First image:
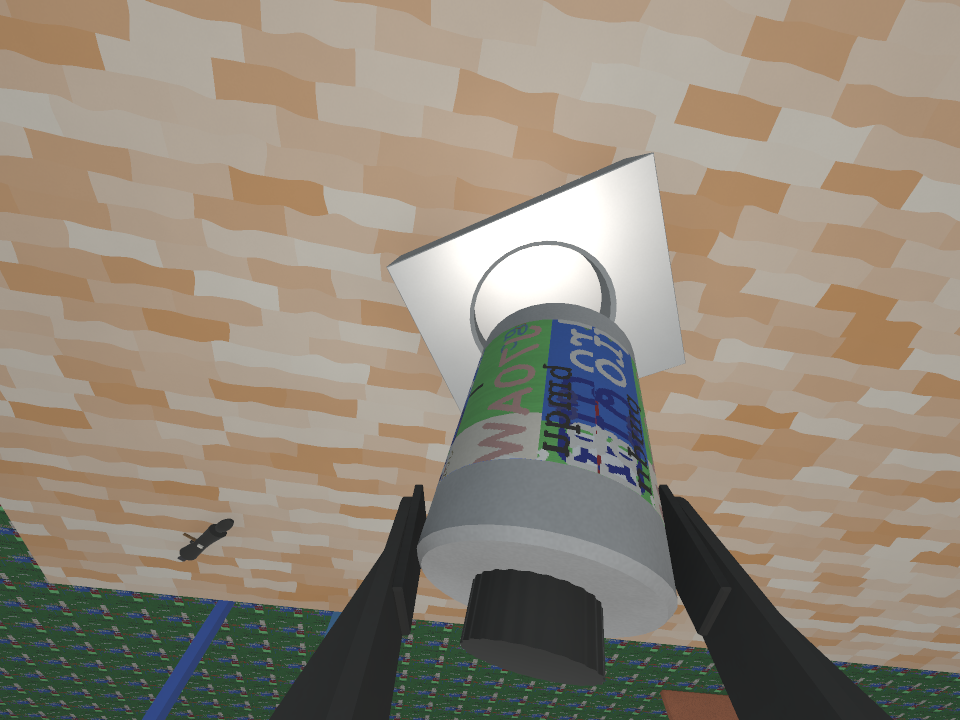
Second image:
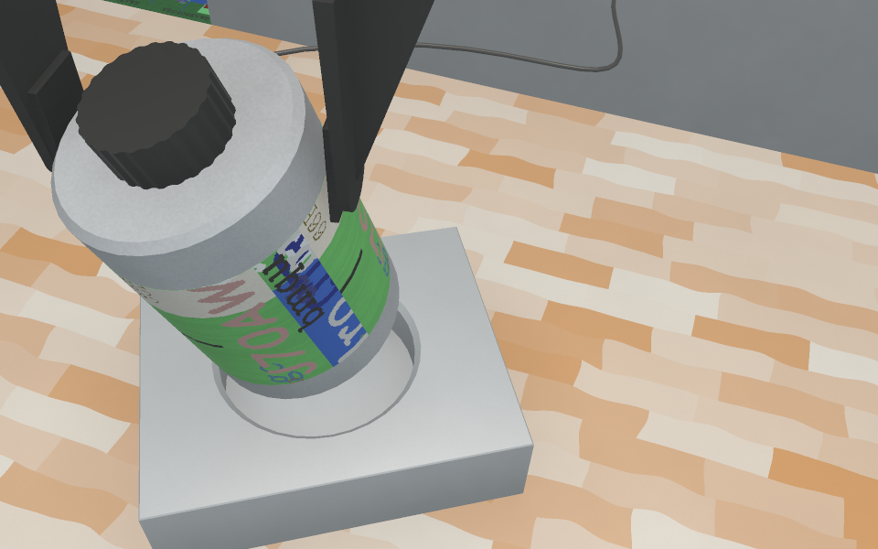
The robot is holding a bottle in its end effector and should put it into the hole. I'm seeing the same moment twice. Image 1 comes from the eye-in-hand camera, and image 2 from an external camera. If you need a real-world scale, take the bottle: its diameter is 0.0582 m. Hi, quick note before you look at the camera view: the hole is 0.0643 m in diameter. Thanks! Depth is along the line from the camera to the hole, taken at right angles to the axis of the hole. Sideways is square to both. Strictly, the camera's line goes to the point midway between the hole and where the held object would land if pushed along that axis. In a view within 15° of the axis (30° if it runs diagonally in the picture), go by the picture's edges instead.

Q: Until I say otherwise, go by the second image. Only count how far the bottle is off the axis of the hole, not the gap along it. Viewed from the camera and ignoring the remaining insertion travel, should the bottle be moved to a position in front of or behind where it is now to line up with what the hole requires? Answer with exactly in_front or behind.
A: behind
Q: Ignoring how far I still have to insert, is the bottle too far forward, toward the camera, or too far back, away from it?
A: It's too far forward.
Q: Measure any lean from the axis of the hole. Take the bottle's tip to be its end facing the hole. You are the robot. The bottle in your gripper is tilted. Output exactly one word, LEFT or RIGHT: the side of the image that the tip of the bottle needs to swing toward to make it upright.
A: LEFT
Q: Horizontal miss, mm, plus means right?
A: -2 mm
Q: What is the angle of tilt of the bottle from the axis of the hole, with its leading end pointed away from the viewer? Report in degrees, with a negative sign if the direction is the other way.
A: 10
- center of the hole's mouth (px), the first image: (542, 317)
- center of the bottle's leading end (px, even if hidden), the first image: (555, 363)
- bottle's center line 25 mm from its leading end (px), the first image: (551, 410)
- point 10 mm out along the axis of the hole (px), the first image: (546, 325)
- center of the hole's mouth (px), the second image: (317, 348)
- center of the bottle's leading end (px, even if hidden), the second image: (305, 308)
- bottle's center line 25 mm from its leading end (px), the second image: (273, 266)
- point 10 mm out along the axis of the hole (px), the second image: (315, 329)
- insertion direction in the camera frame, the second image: [-0.03, 0.68, 0.74]
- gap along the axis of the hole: 31 mm
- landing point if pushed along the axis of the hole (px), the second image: (313, 370)
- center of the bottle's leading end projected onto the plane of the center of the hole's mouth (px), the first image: (543, 335)
